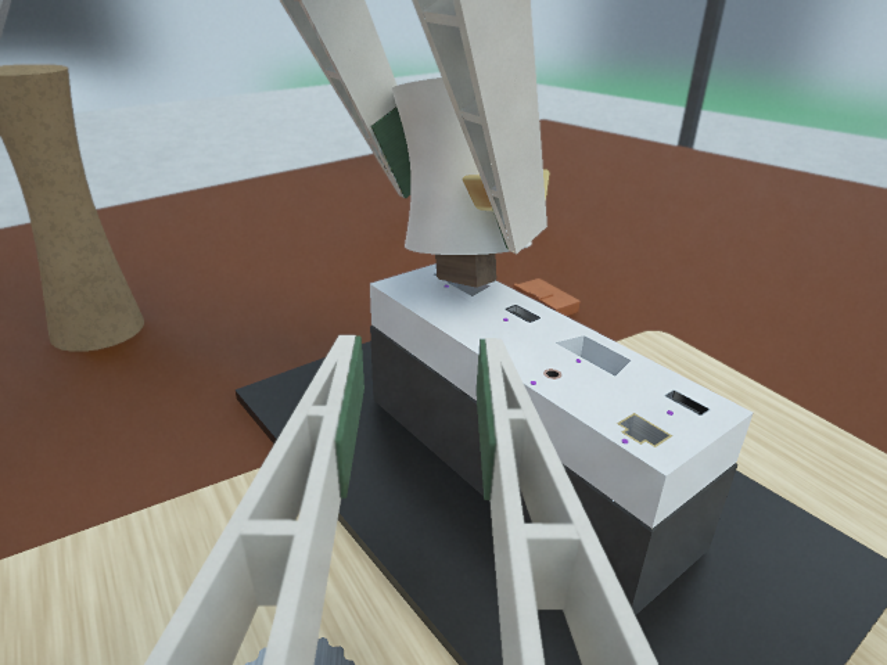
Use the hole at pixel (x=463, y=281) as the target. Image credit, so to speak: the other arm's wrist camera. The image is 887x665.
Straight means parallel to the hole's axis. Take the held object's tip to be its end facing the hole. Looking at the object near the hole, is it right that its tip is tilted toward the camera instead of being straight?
Yes

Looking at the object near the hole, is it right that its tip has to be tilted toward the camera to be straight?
No

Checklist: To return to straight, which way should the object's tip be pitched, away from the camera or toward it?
The tip should be pitched 13.2° away from the camera.

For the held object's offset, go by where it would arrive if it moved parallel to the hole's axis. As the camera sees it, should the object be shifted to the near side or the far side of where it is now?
the far side

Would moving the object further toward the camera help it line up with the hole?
No

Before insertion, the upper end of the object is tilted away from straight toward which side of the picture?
Left

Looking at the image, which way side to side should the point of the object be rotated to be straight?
Left

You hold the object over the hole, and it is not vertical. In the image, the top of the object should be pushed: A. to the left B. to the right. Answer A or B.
B

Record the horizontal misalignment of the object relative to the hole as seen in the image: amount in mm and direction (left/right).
2.2 mm right

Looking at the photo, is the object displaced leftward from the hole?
No

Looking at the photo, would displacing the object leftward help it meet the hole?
Yes
